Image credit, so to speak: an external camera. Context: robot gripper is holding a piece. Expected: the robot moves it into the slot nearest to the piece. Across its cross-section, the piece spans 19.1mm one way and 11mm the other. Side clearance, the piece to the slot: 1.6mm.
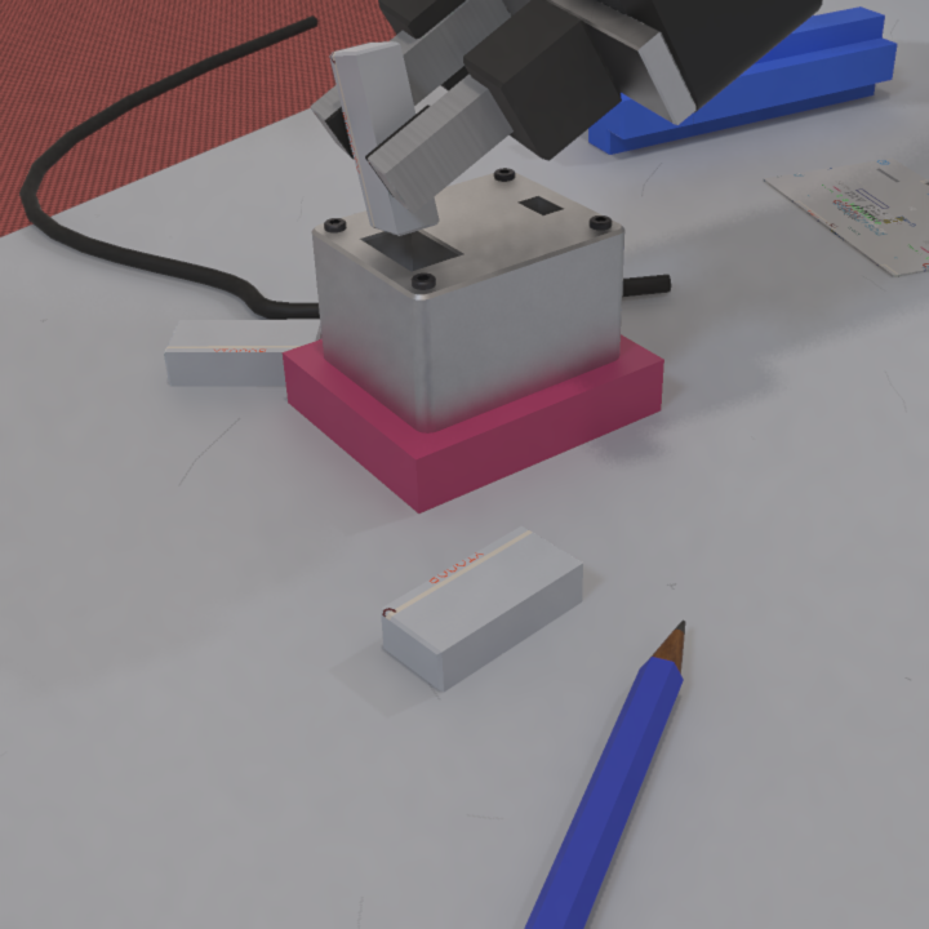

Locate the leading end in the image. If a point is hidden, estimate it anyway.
[404, 226]
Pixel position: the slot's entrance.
[411, 246]
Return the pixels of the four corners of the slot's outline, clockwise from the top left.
[362, 239], [410, 224], [461, 254], [412, 270]
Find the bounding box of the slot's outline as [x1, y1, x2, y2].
[362, 224, 461, 270]
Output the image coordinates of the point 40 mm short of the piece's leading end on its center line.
[366, 59]
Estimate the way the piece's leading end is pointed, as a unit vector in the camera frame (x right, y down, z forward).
[0.21, 0.91, 0.36]
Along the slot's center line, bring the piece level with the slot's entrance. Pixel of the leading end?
[406, 248]
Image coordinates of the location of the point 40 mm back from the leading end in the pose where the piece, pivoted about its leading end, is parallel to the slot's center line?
[395, 62]
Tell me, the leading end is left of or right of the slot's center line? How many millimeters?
left, 1 mm
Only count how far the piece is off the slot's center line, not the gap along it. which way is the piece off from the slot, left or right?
left
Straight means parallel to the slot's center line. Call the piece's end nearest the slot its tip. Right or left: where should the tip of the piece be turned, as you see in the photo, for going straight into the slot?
left
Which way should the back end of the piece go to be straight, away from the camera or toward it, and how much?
Toward the camera, 13 degrees.
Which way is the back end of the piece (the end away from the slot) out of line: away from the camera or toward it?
Away from the camera
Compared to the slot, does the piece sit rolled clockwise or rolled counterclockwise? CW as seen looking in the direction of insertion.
clockwise
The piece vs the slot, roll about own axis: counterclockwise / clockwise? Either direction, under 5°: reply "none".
clockwise
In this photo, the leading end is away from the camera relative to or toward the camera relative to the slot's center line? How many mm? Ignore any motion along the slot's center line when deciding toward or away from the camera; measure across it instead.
toward, 1 mm
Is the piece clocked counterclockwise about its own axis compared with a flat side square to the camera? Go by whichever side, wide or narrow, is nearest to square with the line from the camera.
yes
